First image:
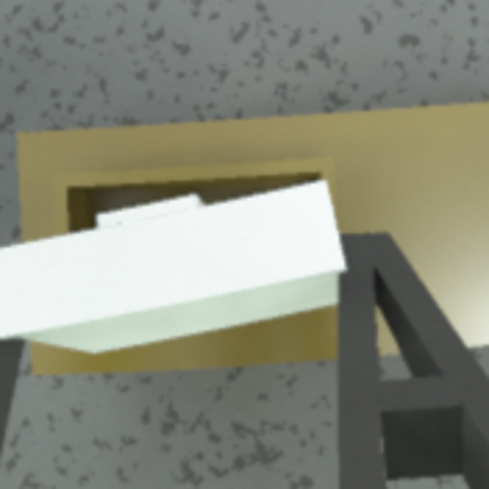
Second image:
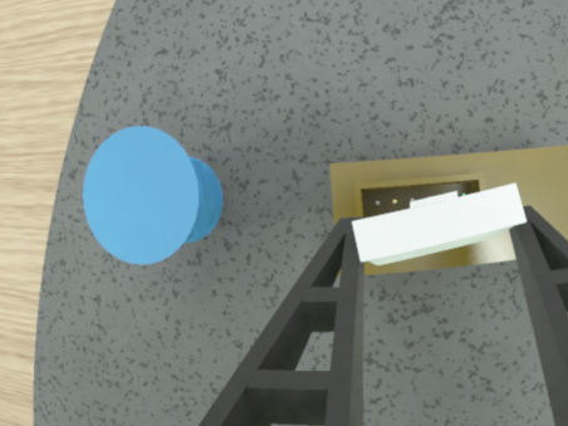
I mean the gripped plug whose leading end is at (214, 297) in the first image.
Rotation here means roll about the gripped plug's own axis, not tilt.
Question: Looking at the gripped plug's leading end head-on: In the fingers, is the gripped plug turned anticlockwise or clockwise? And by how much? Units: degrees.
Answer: clockwise, 10°
